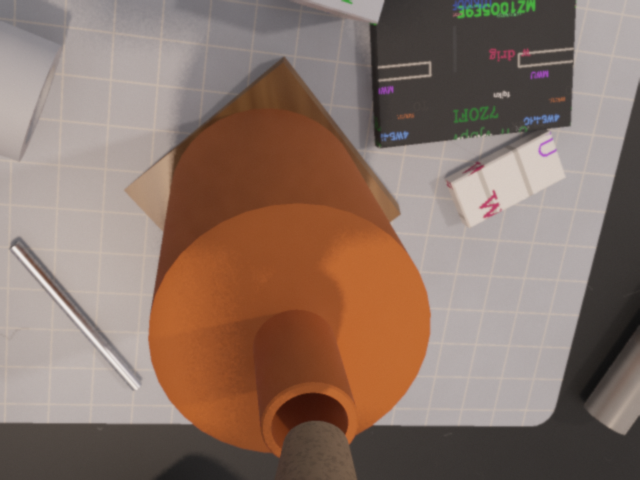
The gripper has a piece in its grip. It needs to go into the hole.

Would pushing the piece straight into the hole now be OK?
Not yet. Tilt the piece's back end 7 degrees right, pivoting on its leading end. Shift the piece 6.7 mm away from the camera. Then slide it straight in.
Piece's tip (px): (315, 447)
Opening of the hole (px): (310, 425)
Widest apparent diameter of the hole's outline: 78 px
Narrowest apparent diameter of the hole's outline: 64 px
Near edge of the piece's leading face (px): (310, 421)
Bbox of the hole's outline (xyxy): [271, 392, 348, 457]
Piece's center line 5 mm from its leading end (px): (315, 470)
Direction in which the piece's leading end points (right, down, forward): [0.00, -0.42, 0.91]
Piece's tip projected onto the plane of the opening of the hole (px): (305, 393)
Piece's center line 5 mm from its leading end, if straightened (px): (320, 468)
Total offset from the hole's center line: 6.7 mm
